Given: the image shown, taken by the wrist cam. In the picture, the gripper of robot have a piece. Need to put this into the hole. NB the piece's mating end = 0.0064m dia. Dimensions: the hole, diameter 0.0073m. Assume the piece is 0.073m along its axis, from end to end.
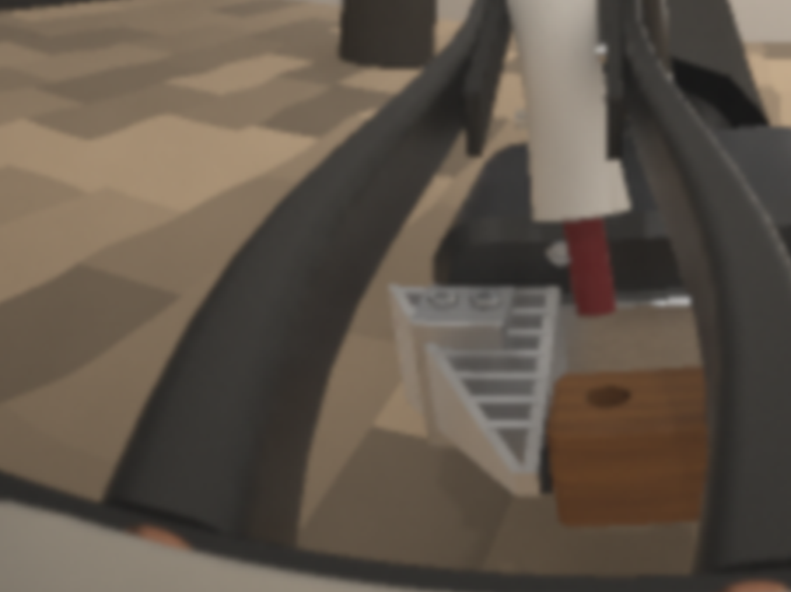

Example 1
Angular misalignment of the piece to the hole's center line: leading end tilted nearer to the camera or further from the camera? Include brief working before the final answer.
If it were straight, the piece would be seen about 64° from end-on
It's seen about 79° from end-on
Its back end leans 79 - 64 = 15° further from the camera, so its leading end points nearer to the camera
Answer: nearer
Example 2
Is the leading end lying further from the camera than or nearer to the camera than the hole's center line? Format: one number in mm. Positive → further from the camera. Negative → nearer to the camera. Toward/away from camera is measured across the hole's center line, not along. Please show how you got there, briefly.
Leading end at (596, 313), hole at (607, 396)
Gap along the axis ≈ 12.4 mm
Pushed straight in, it lands at (602, 376)
Its miss has a component of 20.4 px further from the camera
Scale that way ≈ 2.9 px/mm
Offset = 20.4 / 2.9 = 7.0 mm
Answer: 7.0
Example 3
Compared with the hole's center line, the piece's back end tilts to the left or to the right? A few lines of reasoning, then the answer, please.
Leading end at (596, 313)
50 mm back along its center line: (554, 19)
If it were straight, that would be at (572, 19)
The difference has a component of 18.2 px to the left
At about 6.35 px/mm, that's 18.2 / 6.35 = 2.9 mm
Its back end leans asin(2.9 / 50) = 3° that way, so its leading end points to the right
Answer: left
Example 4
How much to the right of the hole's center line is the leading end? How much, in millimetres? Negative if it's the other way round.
-0.4
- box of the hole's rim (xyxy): [583, 385, 630, 407]
